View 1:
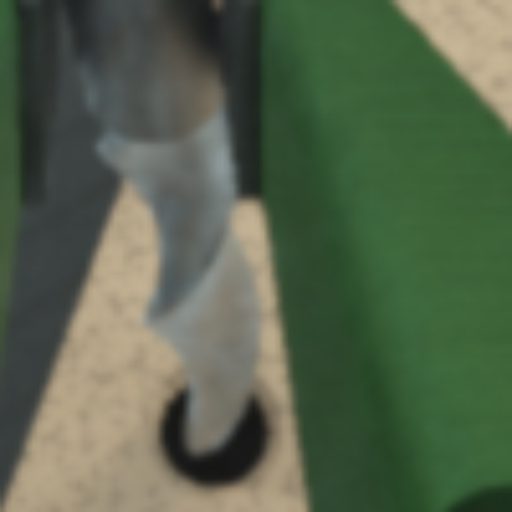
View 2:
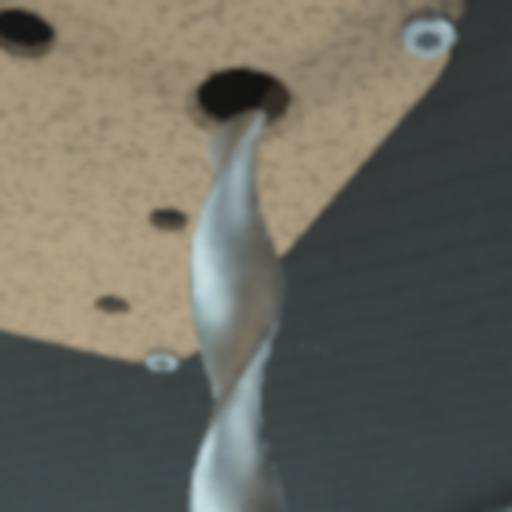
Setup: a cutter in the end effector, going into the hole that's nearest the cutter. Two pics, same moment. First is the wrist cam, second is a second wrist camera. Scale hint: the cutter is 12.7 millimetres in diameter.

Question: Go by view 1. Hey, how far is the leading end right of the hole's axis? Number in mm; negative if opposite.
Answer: +0.5
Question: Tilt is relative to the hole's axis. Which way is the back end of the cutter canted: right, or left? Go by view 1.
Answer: It's canted left.
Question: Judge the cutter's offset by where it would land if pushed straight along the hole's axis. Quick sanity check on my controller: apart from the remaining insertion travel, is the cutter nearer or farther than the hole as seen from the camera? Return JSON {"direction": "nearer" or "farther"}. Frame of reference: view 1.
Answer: {"direction": "farther"}
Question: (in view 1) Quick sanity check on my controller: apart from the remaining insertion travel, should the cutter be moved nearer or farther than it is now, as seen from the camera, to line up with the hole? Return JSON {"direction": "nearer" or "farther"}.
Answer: {"direction": "nearer"}
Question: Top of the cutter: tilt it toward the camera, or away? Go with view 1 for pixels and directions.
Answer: Toward
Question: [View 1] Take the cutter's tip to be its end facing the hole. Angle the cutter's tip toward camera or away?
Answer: away
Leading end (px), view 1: x=219, y=403
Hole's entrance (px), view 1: x=214, y=427
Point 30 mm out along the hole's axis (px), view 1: x=214, y=319
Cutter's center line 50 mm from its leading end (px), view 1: x=172, y=164
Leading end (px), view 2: x=235, y=134
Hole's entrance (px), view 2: x=242, y=106
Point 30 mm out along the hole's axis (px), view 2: x=225, y=309
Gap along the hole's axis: 3.4 mm
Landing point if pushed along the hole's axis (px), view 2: x=237, y=112
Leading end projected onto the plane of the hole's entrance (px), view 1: x=218, y=414
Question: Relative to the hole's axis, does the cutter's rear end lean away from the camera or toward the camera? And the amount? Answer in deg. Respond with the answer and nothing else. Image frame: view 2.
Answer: Away, 4 degrees
